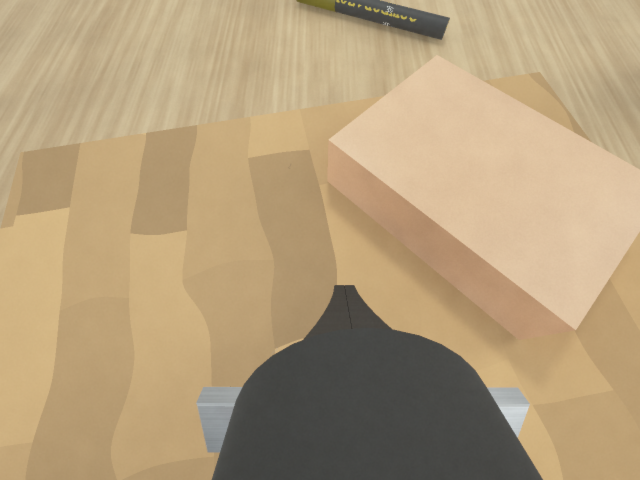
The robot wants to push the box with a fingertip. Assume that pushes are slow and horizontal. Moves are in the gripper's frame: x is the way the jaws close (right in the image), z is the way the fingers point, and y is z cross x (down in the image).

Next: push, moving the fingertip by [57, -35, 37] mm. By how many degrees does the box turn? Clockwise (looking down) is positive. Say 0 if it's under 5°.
0

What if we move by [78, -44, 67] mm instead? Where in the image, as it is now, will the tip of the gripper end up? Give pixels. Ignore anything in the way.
[463, 174]

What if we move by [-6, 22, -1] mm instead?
[331, 331]

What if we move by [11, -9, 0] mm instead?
[369, 275]

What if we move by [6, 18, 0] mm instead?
[354, 324]

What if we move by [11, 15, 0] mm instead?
[366, 320]

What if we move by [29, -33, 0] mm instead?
[413, 228]
